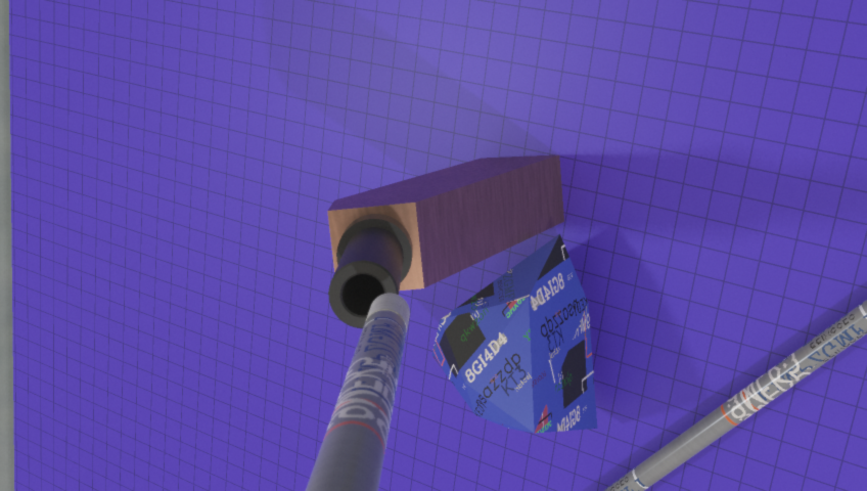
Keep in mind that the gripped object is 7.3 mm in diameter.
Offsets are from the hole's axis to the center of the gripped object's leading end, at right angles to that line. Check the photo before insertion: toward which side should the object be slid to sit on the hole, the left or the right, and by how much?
The left, 5.7 mm
